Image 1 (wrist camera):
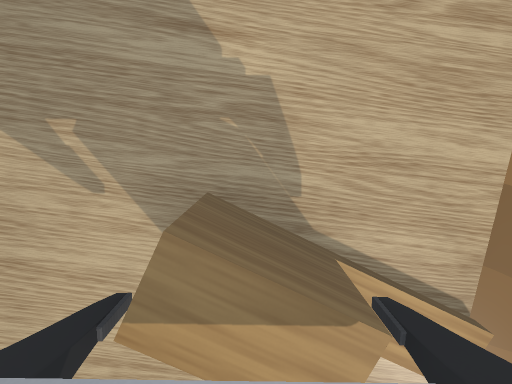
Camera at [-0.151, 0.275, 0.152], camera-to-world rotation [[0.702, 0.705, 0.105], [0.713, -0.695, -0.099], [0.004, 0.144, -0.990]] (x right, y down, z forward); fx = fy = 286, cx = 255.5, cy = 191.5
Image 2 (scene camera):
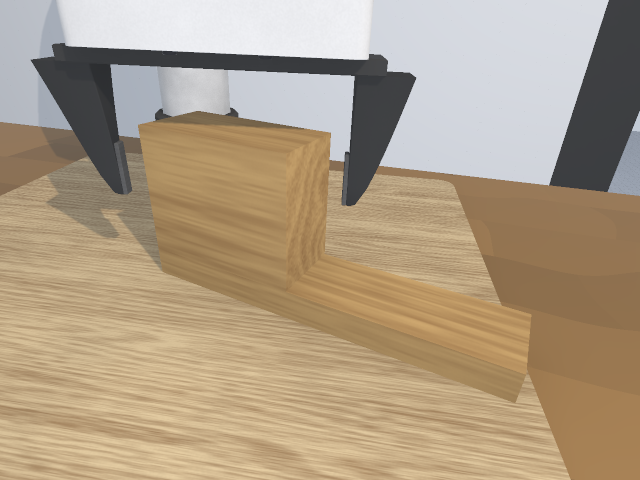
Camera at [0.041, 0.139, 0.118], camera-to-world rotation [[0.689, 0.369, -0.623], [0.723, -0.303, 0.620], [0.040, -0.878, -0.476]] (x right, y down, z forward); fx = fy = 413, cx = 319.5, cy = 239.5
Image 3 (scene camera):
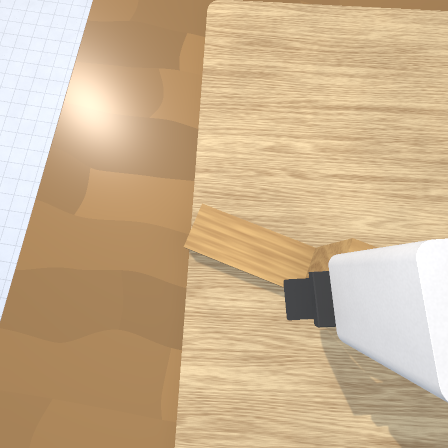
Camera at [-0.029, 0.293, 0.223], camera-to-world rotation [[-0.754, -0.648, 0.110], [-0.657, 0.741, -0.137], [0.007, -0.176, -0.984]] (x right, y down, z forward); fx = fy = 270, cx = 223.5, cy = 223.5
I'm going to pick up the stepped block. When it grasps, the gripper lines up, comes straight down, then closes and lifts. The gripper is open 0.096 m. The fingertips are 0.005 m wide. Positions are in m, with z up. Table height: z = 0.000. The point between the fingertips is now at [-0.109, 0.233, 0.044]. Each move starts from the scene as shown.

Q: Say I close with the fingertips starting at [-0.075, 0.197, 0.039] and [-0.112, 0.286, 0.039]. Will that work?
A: Yes

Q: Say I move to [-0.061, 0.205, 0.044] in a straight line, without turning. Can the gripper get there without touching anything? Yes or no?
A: Yes

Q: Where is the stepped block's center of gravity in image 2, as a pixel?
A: [269, 227]

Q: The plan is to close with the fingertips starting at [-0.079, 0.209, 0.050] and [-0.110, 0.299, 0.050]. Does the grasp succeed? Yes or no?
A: Yes

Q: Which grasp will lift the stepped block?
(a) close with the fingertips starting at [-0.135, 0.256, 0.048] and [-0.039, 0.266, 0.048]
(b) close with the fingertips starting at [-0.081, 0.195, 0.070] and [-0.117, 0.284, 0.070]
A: (b)

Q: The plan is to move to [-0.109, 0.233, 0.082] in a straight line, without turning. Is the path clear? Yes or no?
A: Yes

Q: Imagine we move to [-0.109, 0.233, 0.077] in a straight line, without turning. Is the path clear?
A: Yes

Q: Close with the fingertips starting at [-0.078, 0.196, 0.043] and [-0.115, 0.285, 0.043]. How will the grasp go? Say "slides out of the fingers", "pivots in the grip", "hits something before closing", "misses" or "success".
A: success

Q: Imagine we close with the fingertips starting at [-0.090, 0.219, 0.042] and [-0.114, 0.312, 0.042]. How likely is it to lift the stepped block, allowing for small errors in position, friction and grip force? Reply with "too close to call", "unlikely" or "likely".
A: likely

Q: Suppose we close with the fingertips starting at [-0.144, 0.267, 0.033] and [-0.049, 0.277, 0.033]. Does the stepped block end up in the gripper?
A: No.
